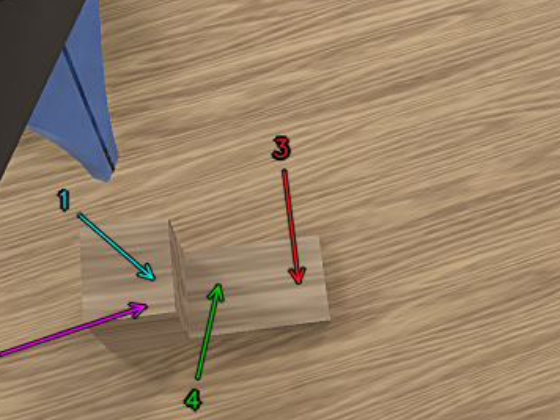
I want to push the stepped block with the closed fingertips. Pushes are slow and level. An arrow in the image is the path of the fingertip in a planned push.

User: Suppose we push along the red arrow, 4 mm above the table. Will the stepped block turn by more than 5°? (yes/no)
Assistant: yes
